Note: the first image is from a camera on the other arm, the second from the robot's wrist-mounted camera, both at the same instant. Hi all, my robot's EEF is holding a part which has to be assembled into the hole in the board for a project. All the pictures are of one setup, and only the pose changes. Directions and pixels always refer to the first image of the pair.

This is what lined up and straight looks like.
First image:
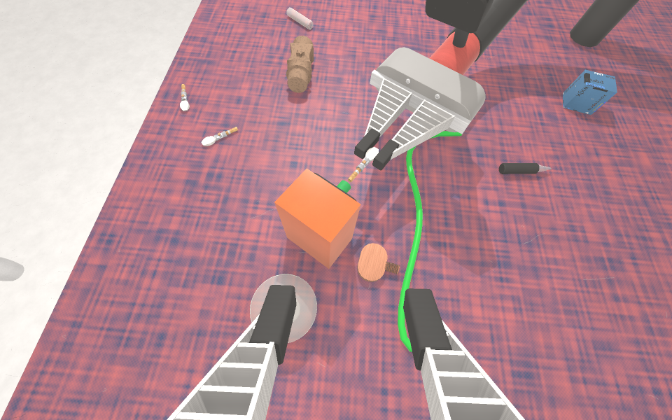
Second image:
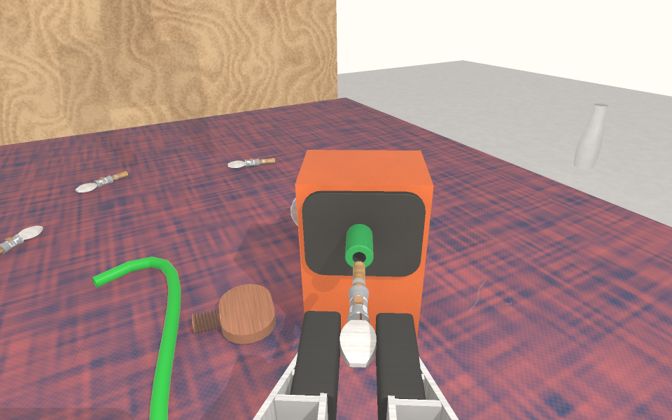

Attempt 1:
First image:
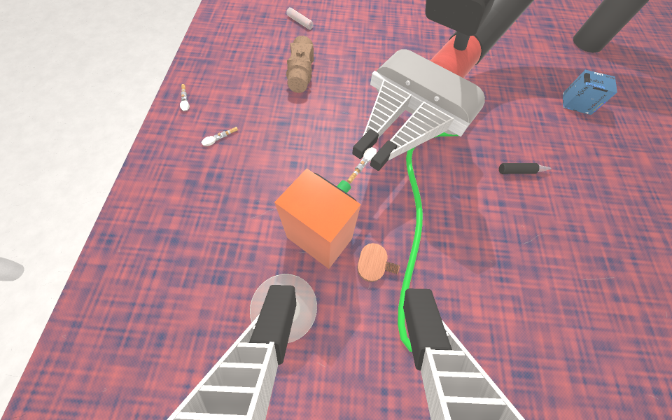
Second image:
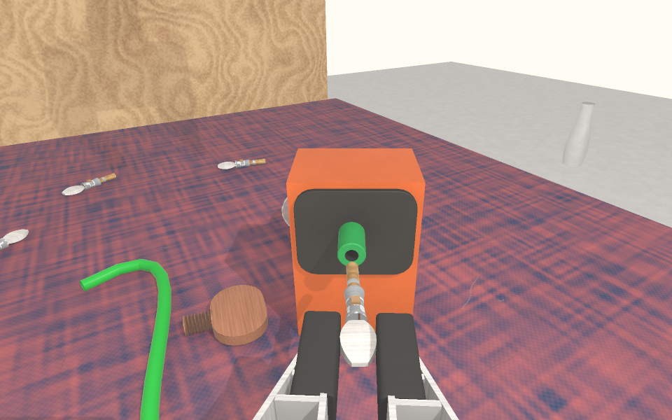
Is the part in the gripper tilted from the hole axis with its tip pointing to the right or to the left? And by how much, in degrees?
right, 2.7°
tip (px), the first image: (349, 181)
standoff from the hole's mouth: 4.7 mm

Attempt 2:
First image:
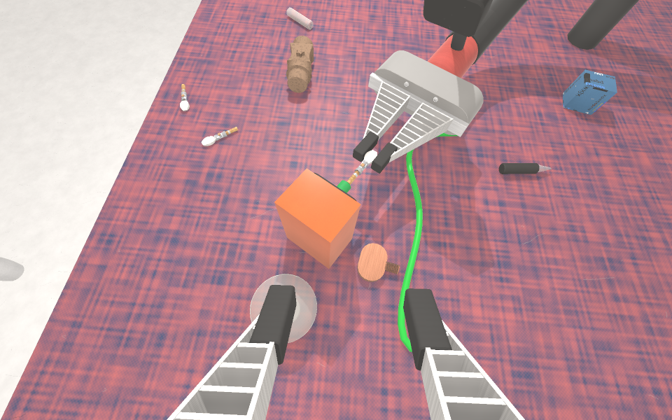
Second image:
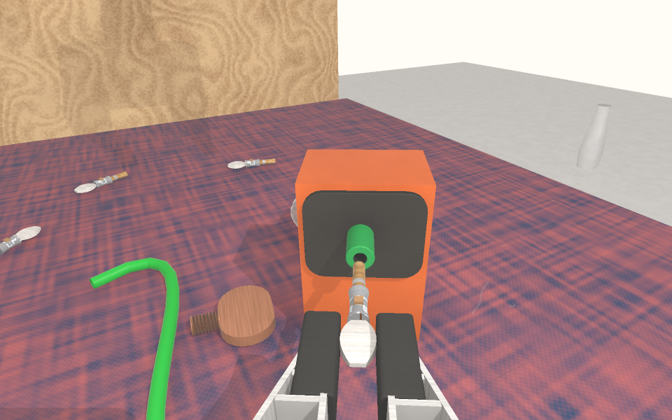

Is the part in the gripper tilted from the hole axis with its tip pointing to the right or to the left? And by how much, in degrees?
right, 0.1°

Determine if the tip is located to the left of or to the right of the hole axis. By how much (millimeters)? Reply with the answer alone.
right, 0.7 mm
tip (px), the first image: (348, 183)
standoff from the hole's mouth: 2.5 mm
